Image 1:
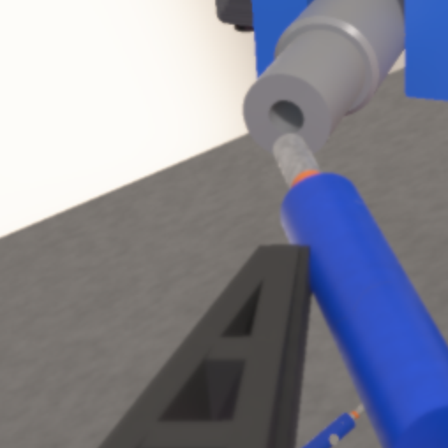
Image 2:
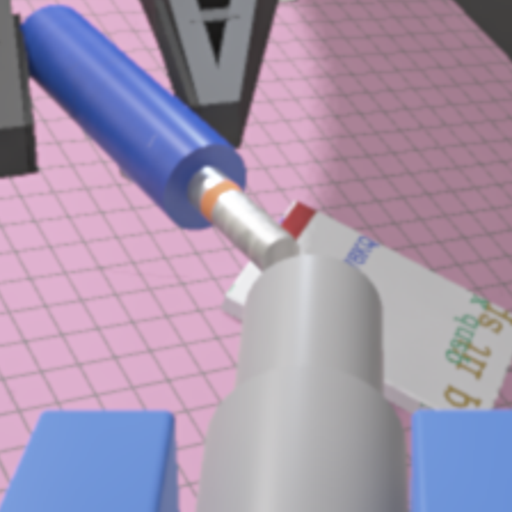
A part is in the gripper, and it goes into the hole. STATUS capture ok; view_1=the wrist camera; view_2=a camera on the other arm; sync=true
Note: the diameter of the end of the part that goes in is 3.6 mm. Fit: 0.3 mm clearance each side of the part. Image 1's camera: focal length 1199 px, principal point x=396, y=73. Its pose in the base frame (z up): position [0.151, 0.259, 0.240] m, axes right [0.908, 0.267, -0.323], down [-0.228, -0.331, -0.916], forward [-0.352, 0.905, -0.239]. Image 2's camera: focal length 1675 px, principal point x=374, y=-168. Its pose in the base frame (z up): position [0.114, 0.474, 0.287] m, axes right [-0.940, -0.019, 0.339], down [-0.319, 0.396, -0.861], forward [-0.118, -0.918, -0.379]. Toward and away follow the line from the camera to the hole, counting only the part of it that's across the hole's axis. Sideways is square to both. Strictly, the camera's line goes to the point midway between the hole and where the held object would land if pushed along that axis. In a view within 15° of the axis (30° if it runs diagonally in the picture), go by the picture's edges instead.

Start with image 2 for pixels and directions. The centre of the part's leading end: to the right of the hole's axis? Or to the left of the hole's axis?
left

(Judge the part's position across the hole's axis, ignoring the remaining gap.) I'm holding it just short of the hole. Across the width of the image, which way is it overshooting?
To the left.

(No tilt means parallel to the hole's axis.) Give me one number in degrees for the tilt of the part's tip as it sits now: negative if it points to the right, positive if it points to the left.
-32°

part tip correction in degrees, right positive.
-32

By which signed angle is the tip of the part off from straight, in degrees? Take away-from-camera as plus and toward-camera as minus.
-5°
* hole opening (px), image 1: x=286, y=117
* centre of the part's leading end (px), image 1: x=289, y=148
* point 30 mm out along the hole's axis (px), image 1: x=174, y=257
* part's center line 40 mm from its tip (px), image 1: x=412, y=387
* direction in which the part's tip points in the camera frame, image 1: [-0.31, -0.40, 0.86]
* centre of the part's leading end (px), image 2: x=280, y=258
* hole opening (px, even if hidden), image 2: x=313, y=314
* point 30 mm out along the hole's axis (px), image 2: x=324, y=110
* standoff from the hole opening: 0.0071 m
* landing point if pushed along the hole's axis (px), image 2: x=275, y=314
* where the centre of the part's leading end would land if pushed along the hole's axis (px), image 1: x=310, y=119
